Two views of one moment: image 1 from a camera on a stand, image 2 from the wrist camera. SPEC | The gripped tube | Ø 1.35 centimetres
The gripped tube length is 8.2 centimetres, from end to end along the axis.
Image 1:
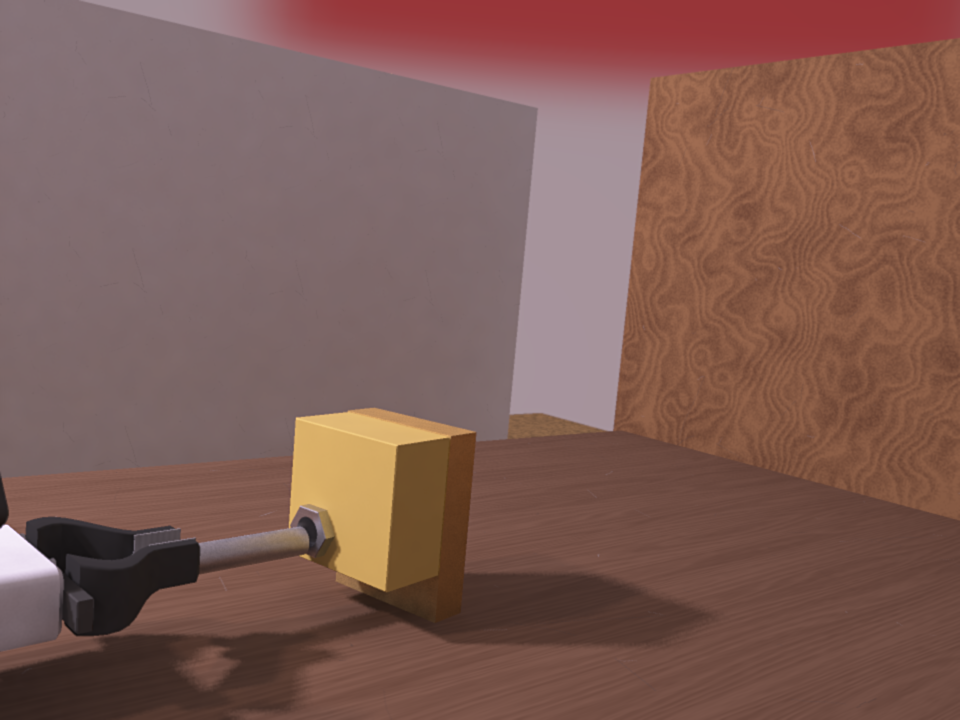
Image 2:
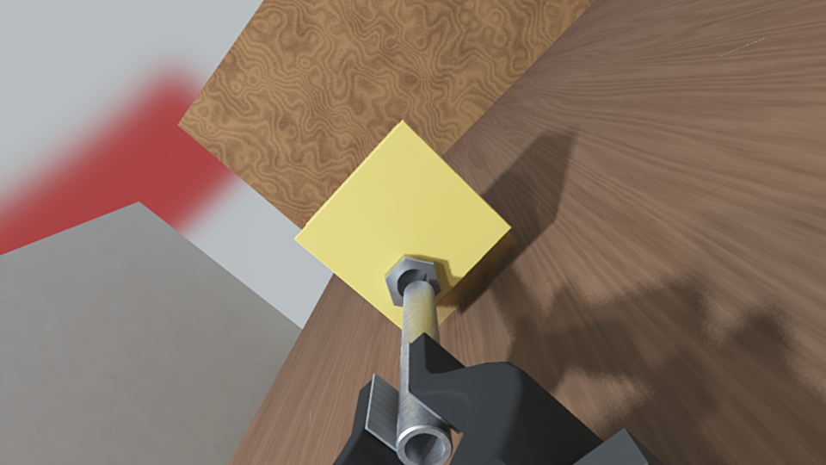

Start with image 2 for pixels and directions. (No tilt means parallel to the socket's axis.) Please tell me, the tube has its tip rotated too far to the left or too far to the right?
Too far to the right.
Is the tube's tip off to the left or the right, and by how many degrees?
The right, 7°
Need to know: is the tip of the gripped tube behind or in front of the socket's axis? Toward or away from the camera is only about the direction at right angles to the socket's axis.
Behind
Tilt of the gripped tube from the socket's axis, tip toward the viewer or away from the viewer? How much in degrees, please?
Toward, 4°
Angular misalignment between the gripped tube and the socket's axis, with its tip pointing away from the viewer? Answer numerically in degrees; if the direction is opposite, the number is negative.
-4
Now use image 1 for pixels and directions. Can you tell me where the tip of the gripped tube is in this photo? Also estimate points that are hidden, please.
(301, 540)
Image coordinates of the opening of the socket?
(306, 531)
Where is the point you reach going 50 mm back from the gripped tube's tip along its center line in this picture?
(204, 557)
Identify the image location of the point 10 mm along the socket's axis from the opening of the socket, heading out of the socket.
(290, 535)
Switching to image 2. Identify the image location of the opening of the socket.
(413, 284)
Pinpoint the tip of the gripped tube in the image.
(419, 294)
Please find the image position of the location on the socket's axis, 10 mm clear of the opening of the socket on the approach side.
(415, 292)
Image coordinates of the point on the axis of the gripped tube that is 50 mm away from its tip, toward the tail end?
(421, 365)
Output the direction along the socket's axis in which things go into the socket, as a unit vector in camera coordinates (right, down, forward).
[-0.09, -0.20, 0.98]
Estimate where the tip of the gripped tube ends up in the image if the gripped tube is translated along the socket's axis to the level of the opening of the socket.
(418, 293)
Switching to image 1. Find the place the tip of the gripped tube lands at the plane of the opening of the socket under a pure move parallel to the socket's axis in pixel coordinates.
(304, 539)
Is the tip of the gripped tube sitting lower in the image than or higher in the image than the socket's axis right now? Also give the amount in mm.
Lower, 3.5 mm
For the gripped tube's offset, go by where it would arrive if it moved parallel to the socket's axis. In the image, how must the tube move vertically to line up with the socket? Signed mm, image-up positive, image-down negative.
+3.5 mm
